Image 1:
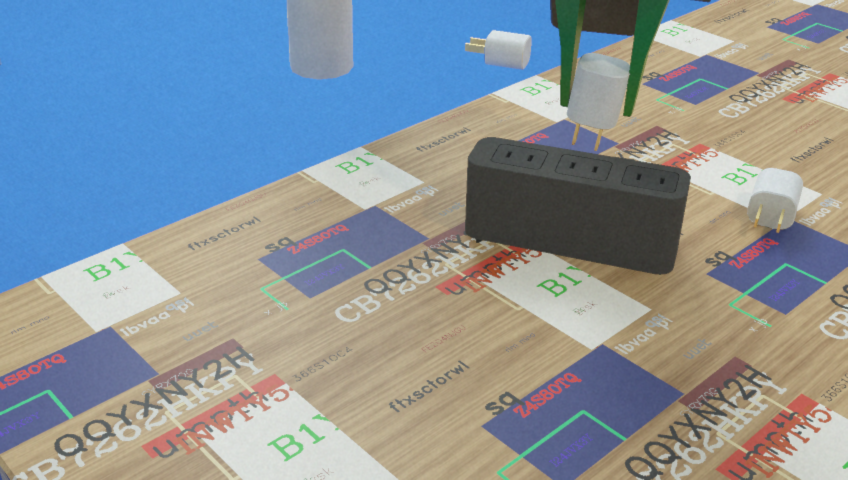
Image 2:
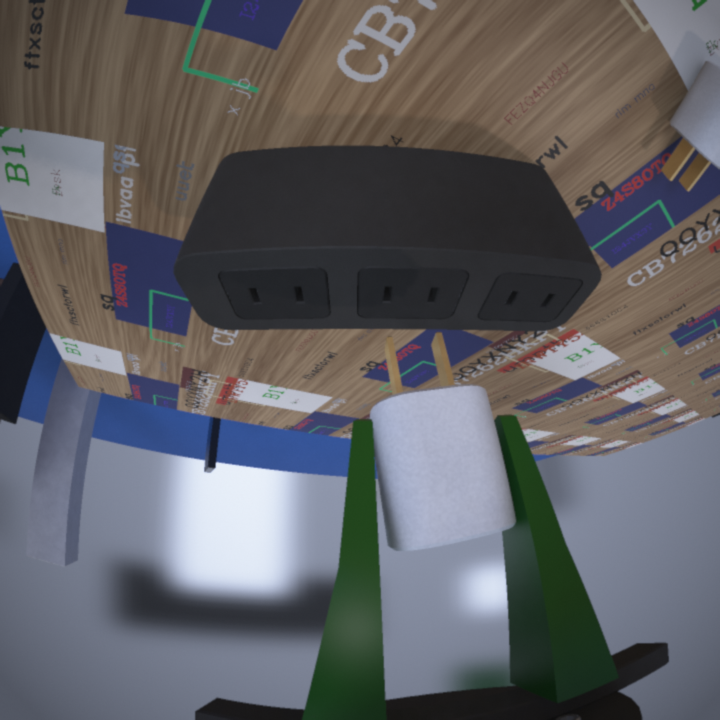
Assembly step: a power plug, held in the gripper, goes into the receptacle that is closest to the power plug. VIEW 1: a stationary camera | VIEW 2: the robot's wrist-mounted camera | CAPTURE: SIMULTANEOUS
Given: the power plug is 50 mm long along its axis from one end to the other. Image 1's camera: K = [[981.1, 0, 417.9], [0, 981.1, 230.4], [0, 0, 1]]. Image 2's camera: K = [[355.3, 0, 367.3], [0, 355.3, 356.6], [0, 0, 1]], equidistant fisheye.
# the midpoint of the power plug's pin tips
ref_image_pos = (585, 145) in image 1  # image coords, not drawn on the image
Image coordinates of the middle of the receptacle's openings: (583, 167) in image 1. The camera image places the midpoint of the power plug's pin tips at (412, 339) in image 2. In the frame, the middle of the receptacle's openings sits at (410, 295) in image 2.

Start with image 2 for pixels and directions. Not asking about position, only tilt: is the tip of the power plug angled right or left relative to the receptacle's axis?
Left

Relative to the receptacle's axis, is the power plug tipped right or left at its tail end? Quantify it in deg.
Right, 6°

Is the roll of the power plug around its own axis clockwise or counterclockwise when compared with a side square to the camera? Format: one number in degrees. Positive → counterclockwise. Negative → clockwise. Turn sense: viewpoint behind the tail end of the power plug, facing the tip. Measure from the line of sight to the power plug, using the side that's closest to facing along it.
-14

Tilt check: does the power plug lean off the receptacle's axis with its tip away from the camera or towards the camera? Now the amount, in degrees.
Towards, 2°

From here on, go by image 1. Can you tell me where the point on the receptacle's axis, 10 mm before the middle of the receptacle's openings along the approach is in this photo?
(585, 151)

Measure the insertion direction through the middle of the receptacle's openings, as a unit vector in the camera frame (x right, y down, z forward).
[-0.01, 0.84, 0.55]

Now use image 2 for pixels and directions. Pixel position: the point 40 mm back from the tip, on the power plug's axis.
(444, 497)

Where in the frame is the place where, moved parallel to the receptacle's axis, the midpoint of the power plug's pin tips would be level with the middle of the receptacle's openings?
(408, 296)

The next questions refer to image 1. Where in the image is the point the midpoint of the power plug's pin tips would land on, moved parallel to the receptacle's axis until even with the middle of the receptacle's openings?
(582, 167)

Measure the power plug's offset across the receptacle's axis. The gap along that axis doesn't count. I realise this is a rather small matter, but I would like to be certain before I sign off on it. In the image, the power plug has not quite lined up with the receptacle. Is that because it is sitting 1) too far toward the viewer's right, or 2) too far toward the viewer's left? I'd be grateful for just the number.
2

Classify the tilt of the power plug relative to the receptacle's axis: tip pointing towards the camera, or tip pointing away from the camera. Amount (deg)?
Away, 1°

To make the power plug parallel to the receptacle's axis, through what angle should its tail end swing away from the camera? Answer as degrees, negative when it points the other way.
1
